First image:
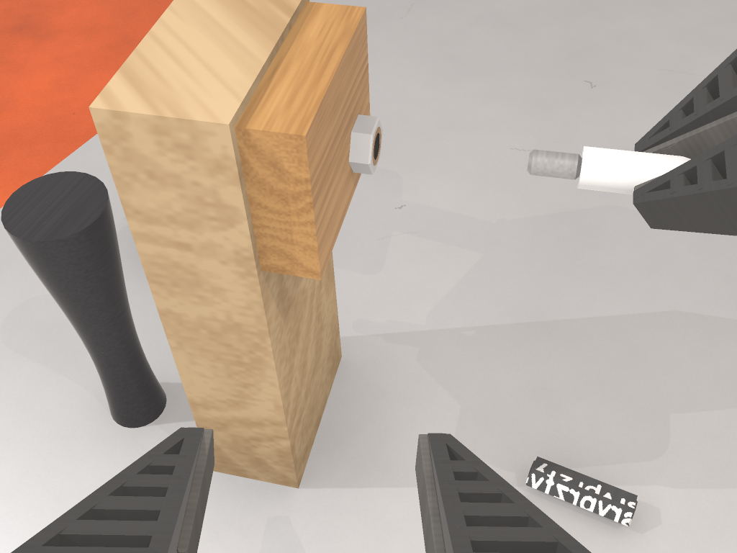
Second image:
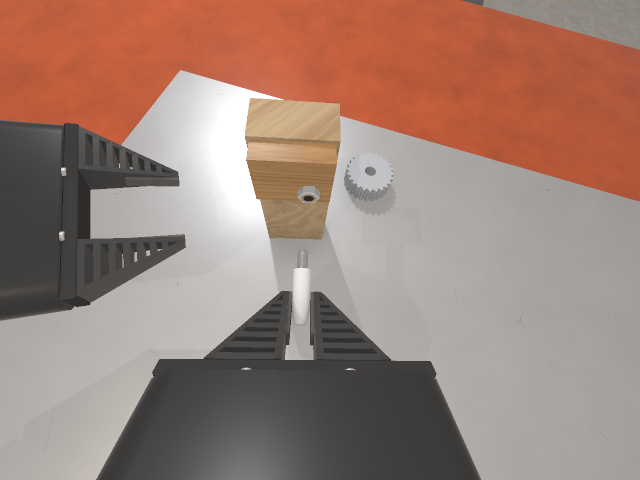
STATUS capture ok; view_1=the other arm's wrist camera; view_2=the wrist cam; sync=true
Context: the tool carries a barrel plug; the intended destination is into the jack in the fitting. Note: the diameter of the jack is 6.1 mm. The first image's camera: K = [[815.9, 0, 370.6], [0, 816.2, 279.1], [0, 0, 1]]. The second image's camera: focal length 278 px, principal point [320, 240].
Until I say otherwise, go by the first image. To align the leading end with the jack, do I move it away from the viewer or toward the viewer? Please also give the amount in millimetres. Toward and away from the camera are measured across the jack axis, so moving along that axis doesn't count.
Away, 3.4 mm

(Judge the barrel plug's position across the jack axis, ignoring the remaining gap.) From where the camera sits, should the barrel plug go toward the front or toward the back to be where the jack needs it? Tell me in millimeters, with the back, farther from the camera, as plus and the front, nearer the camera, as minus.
+3.4 mm

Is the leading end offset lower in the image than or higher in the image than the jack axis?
Higher

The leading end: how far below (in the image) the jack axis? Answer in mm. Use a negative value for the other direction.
-0.7
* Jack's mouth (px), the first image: [376, 146]
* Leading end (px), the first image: [528, 161]
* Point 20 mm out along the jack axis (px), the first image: [464, 157]
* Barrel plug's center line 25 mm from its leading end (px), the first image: [649, 174]
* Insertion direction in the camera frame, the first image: [-0.97, -0.15, 0.18]
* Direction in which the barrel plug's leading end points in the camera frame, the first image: [-0.97, -0.14, 0.19]
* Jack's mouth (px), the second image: [308, 198]
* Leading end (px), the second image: [302, 250]
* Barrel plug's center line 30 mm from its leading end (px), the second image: [300, 307]
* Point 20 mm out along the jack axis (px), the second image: [307, 229]
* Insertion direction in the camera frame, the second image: [0.01, -0.92, 0.39]
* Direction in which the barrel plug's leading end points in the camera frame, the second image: [0.01, -0.91, 0.41]
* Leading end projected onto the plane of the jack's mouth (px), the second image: [304, 195]
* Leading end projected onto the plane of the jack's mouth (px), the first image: [374, 142]

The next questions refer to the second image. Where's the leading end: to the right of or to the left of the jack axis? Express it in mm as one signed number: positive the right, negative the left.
-2.2

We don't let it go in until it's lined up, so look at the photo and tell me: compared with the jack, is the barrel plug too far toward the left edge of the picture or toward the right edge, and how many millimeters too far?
Toward the left edge, 2.2 mm

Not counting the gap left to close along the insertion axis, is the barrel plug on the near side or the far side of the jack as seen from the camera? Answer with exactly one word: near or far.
near

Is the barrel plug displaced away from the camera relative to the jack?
No
